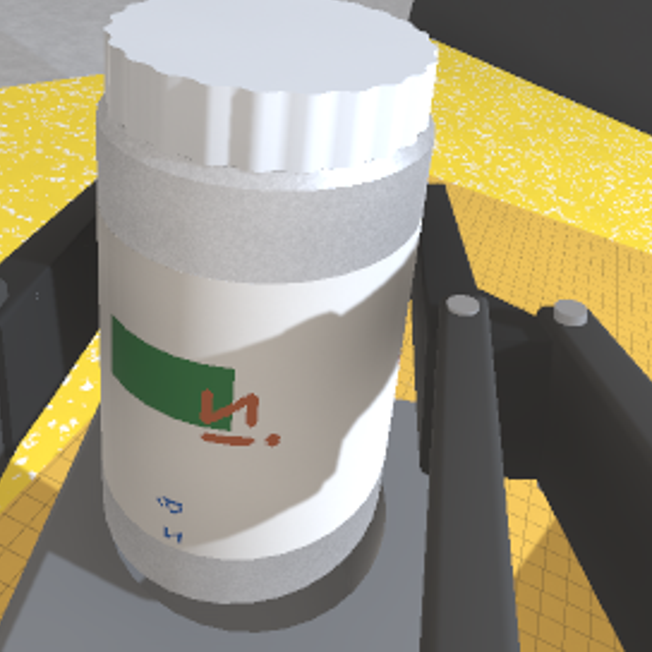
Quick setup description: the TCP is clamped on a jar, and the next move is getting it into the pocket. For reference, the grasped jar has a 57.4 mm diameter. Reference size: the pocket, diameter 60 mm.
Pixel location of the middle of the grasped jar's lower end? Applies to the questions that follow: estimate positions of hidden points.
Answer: (245, 474)
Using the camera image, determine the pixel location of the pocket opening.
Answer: (252, 488)
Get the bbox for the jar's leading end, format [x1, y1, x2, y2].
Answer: [114, 382, 368, 599]
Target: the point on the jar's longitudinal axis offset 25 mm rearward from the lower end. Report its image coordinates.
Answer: (252, 381)
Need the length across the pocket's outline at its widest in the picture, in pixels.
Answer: 278 px
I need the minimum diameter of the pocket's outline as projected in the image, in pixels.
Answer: 245 px
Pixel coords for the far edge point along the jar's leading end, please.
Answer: (267, 383)
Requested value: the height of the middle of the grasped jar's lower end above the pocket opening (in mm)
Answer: 5.4 mm
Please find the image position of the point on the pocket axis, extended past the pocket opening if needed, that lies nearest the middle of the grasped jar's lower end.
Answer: (257, 469)
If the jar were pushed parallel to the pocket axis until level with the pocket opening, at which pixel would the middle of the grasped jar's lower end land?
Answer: (241, 492)
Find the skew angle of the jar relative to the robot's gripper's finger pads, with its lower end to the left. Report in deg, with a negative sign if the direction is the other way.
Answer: 4.7
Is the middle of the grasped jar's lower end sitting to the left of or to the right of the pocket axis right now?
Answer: Left
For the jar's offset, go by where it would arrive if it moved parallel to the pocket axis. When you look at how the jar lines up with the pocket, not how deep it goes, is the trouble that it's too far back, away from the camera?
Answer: No
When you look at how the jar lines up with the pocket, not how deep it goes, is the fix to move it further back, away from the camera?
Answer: Yes
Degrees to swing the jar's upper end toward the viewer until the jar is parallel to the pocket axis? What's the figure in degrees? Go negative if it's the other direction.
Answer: -0.9
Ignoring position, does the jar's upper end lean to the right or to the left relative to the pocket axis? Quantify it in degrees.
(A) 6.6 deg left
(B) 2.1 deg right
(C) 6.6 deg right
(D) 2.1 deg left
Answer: A
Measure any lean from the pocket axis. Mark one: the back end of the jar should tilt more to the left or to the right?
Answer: right
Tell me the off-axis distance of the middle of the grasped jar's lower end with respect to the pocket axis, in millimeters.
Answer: 2.7 mm
